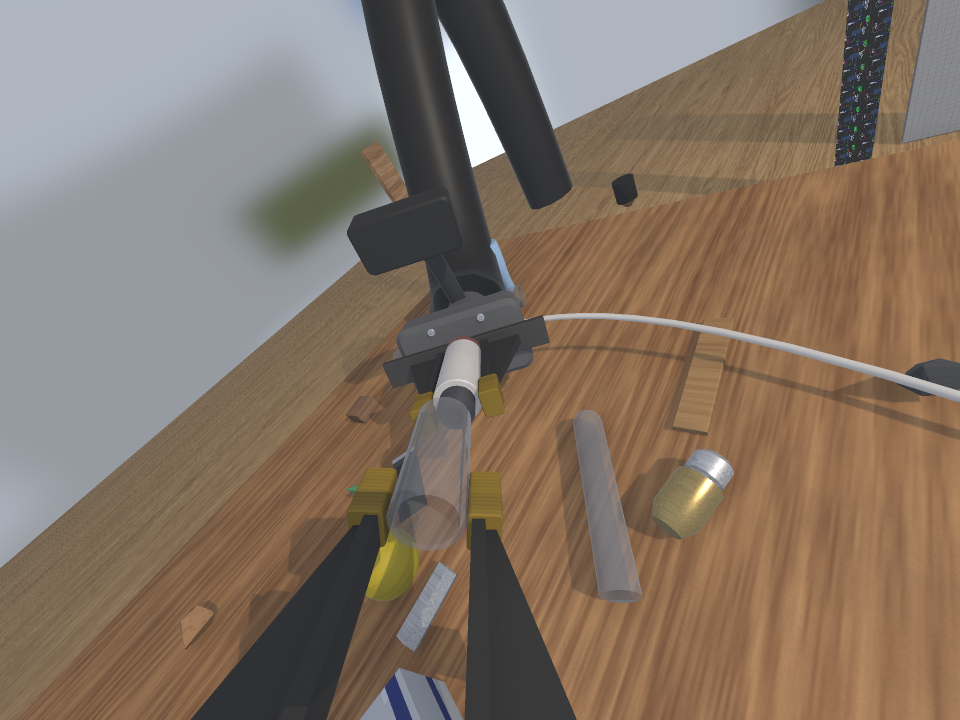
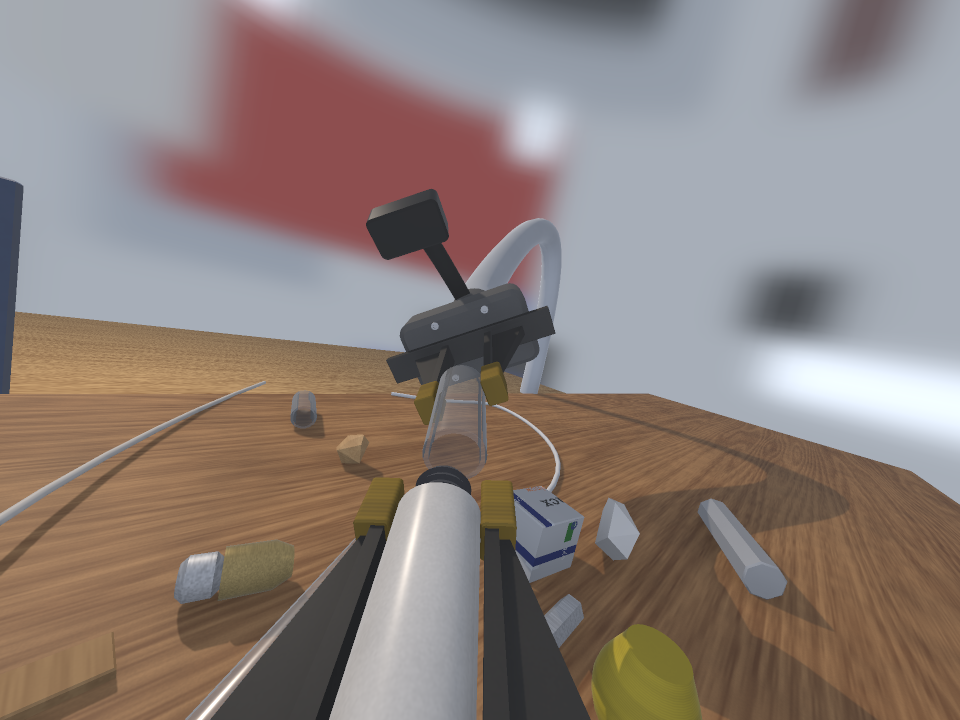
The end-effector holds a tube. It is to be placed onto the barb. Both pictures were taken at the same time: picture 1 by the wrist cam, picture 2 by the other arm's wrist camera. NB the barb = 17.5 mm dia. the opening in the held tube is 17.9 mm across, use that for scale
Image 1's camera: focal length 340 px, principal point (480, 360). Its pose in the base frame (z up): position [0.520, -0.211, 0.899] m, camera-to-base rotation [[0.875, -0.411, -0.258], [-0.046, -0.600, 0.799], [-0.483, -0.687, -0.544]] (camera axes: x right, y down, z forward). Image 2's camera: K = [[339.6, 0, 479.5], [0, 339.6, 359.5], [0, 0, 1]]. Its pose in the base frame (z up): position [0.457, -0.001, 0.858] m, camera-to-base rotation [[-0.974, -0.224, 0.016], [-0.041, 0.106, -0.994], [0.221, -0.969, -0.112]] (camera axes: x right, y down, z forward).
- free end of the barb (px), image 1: (455, 416)
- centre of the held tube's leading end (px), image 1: (444, 420)
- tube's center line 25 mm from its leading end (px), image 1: (438, 457)
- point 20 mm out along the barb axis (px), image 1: (451, 443)
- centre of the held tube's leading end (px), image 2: (454, 455)
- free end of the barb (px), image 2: (444, 482)
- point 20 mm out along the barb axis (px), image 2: (450, 445)
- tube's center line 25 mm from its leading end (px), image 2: (458, 416)
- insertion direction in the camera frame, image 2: [-0.02, 0.36, -0.93]
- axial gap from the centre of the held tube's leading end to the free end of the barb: 8 mm
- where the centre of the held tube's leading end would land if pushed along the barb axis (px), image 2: (452, 472)
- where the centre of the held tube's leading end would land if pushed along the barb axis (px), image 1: (446, 409)
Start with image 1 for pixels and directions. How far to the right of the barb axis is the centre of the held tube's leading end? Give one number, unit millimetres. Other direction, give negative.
-4
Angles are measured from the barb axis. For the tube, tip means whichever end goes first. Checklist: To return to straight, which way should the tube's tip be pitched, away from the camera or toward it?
The tip should be pitched 2° toward the camera.
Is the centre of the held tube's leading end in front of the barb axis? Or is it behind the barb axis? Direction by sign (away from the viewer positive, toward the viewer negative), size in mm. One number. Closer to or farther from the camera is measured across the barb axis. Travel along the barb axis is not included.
-3
